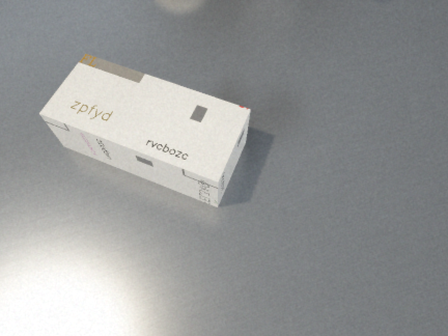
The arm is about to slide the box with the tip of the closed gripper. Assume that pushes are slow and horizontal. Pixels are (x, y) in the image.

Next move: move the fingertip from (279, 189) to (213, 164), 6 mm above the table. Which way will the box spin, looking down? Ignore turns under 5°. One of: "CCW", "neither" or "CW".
neither
